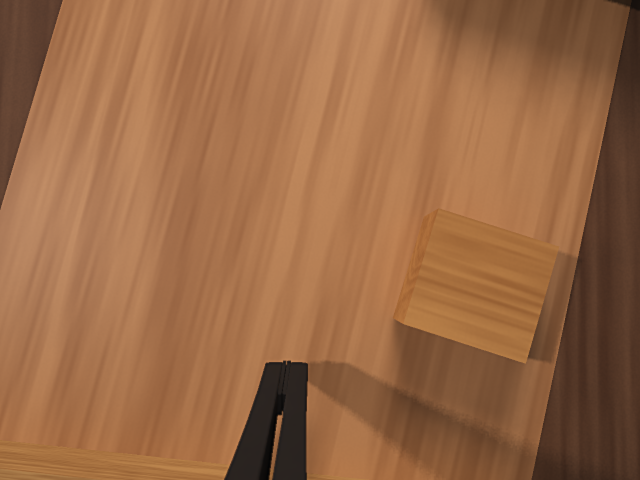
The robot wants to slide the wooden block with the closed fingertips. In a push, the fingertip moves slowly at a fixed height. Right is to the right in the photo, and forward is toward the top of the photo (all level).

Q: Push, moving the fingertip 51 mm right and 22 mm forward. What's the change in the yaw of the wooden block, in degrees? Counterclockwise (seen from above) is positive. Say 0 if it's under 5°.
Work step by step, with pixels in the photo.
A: The push goes from [287, 370] to [445, 300].
In the photo, it goes mostly right.
The center of mass is at [470, 284]. Projected to the push's height, it's at [475, 284].
The push's line passes through the center of mass.
Pushing right, through the center of mass, slides it with almost no turn.
Answer: 0
